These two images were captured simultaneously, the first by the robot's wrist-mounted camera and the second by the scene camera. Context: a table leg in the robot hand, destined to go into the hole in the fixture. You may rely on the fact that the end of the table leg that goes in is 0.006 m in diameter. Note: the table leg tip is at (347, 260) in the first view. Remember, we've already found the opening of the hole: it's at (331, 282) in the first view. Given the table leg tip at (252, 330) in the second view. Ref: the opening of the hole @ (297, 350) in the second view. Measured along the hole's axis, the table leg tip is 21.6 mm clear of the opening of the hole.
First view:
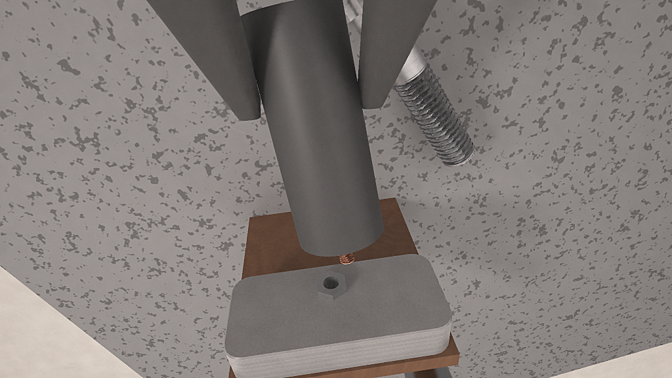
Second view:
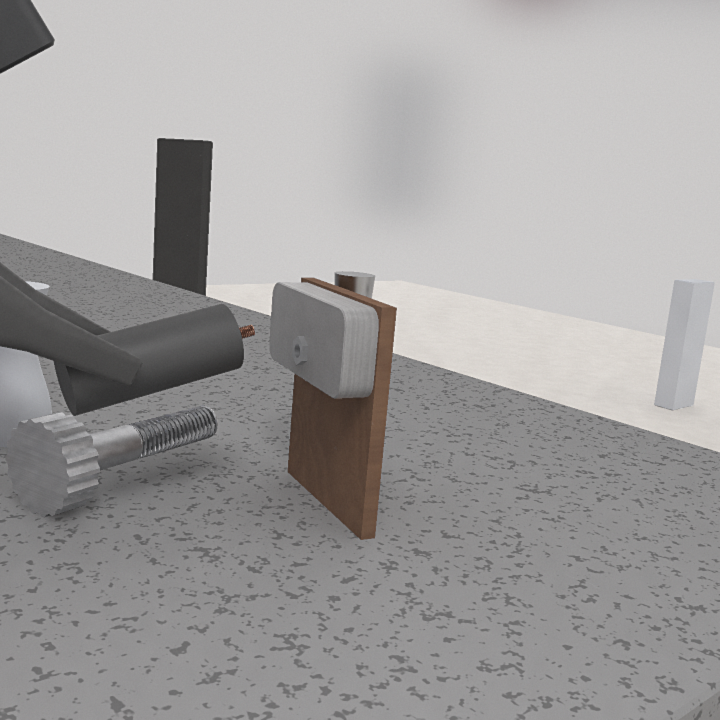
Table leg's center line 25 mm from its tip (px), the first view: (335, 204)
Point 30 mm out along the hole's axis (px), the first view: (324, 232)
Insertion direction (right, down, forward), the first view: [0.09, 0.82, 0.56]
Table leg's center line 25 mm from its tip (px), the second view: (206, 342)
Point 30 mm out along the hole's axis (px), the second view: (240, 351)
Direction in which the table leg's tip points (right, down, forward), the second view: [0.85, -0.26, 0.46]
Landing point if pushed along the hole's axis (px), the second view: (292, 329)
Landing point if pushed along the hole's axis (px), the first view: (351, 296)
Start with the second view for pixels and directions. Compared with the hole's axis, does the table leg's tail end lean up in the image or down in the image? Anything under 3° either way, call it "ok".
Down
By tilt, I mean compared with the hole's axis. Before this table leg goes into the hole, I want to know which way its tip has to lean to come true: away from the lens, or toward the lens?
Toward the lens
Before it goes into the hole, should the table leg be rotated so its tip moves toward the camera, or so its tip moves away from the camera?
It should be rotated so its tip moves toward the camera.
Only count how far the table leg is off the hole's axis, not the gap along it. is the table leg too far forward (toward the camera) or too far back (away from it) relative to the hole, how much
too far back, 5.7 mm
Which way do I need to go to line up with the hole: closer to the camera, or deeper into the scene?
Closer to the camera.
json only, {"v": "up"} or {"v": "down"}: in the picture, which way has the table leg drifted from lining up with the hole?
{"v": "up"}
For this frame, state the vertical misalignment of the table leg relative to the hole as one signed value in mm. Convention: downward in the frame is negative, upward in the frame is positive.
+10.6 mm
